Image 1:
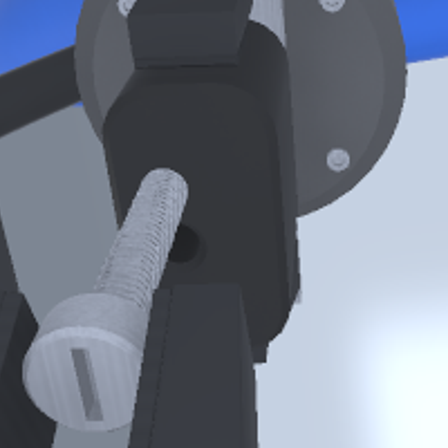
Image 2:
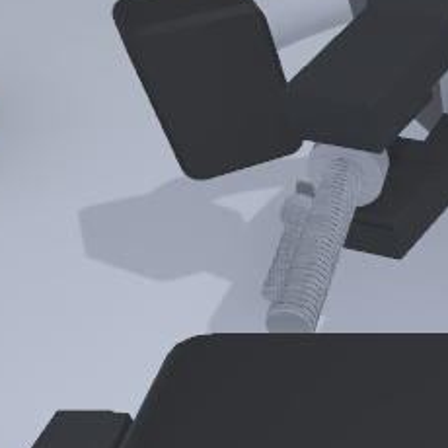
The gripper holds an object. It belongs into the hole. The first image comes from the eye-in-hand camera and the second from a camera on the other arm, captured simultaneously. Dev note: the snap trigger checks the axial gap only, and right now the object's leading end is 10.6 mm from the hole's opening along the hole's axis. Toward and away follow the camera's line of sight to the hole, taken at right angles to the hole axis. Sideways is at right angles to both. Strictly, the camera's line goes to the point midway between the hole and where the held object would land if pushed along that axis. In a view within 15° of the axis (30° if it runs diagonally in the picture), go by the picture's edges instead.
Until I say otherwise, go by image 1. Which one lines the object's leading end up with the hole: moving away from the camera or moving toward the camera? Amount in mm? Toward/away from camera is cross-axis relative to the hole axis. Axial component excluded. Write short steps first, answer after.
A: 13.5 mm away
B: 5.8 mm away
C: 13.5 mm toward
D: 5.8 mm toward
Image 1: leading end at (165, 189), hole at (176, 247)
Image 2: leading end at (289, 328), hole at (386, 379)
Let g be the gap along the axis, d the offset away from image 1's camera, and s the offset to the right in image 1
s ≈ -4.0 mm
In image 1 it looks -6.5 mm out along the axis: 0.5 g + 0.86 d + 0.03 s = -6.5
In image 2 it looks 3.7 mm out along the axis: 0.75 g + 0.45 d - 0.49 s = 3.7
Solving: g = 10.4 mm, d = -13.5 mm
So: A
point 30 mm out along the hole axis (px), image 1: (135, 373)
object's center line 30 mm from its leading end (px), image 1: (112, 321)
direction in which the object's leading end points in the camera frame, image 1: [-0.01, -0.50, 0.87]
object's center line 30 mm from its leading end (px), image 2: (339, 190)
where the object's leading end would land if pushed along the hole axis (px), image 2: (265, 391)
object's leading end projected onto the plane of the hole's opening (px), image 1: (178, 156)
